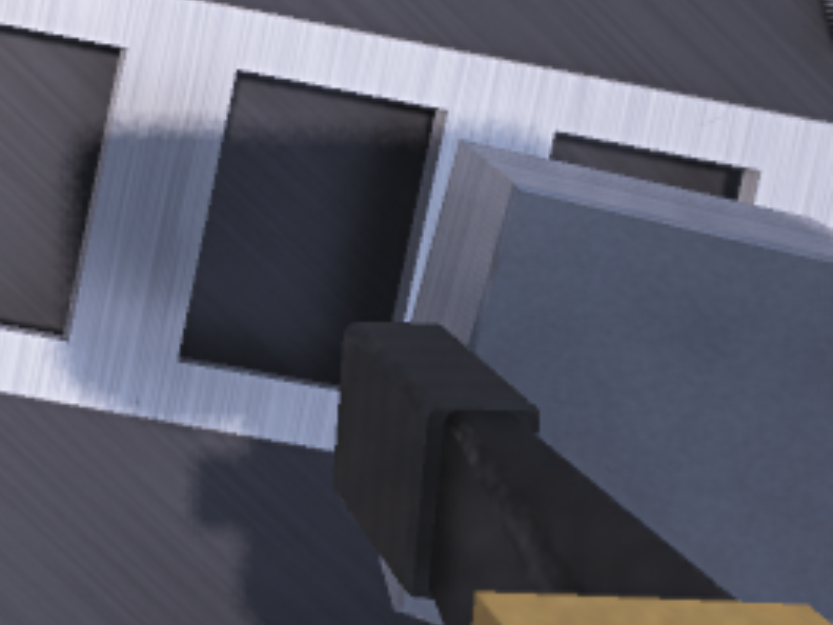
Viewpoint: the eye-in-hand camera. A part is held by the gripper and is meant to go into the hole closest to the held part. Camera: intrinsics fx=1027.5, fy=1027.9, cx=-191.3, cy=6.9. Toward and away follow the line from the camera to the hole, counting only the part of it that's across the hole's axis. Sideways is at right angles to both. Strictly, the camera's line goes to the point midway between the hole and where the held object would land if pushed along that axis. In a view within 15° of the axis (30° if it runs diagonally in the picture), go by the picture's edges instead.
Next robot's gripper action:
Tilt the part's back end 12 degrees up in the image and 20 degrees farther from the camera, pivoting on its leading end. Then slide it straight in.
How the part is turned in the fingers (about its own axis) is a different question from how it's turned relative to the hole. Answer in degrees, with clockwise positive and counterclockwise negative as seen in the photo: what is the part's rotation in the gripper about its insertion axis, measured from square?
+11°
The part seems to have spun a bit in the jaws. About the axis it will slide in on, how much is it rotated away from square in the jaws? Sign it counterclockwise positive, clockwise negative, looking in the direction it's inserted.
-11°
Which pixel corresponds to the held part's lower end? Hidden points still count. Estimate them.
[567, 366]
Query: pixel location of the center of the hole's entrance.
[312, 235]
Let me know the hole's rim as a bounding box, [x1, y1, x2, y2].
[177, 69, 448, 400]
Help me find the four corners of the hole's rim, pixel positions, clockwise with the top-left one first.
[236, 69], [448, 110], [387, 400], [177, 361]
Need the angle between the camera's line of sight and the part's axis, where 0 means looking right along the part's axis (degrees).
25
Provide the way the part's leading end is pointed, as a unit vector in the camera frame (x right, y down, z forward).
[0.36, -0.07, 0.93]
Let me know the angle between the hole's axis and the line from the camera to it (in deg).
31
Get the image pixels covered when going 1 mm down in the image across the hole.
6.4
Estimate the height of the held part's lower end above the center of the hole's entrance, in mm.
52
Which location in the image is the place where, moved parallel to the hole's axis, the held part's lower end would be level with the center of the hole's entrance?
[312, 240]
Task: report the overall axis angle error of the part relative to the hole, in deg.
23
